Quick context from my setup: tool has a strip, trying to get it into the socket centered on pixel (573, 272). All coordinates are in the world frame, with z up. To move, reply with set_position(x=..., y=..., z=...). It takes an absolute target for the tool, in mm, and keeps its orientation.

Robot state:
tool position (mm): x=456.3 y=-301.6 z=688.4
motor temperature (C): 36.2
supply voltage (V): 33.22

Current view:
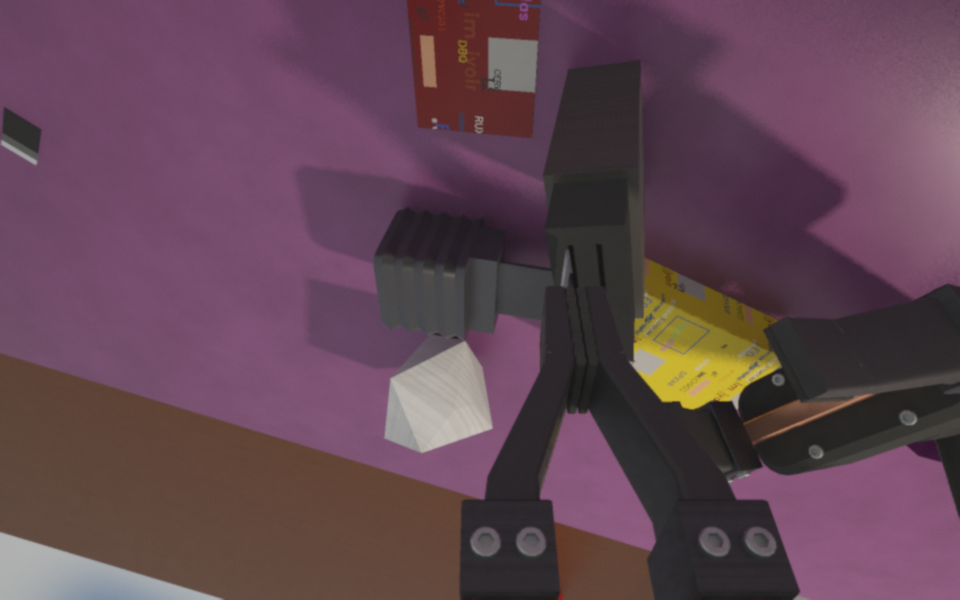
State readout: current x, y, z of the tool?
x=456.3 y=-301.6 z=688.4

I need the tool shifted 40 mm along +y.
set_position(x=456.3, y=-261.6, z=688.4)

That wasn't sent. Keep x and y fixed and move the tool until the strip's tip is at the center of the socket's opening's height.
set_position(x=456.3, y=-301.6, z=685.7)
